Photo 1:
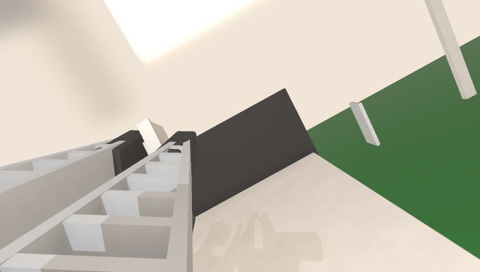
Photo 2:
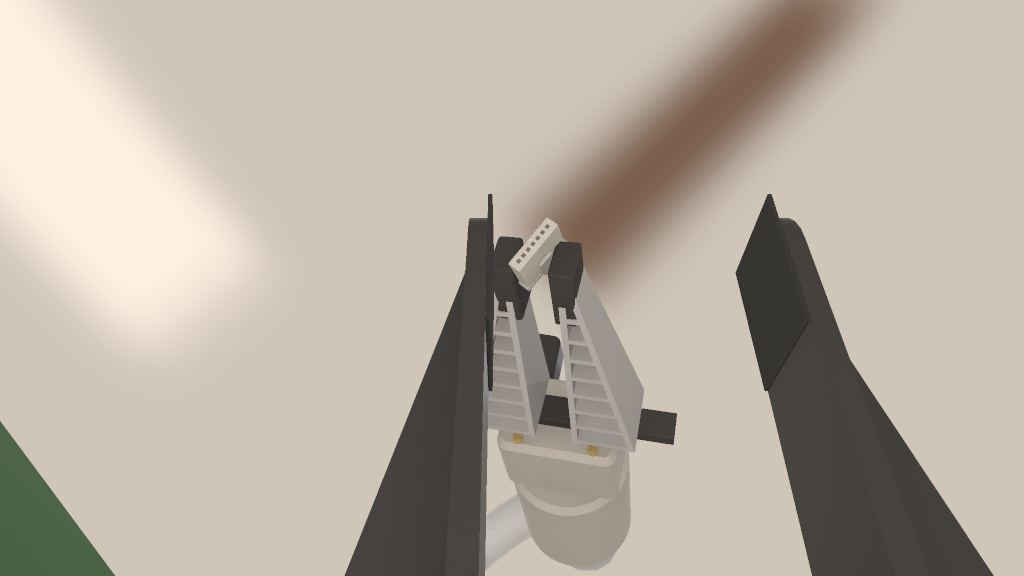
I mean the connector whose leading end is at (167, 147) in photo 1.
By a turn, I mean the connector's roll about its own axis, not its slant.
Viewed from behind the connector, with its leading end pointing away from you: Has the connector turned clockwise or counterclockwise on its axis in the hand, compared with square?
Counterclockwise
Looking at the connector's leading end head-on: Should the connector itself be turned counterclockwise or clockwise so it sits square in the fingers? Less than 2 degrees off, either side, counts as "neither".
Counterclockwise
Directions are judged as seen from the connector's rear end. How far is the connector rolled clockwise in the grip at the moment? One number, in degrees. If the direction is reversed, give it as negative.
-30
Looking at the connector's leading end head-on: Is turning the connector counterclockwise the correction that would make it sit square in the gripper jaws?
Yes
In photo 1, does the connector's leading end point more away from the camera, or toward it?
Away
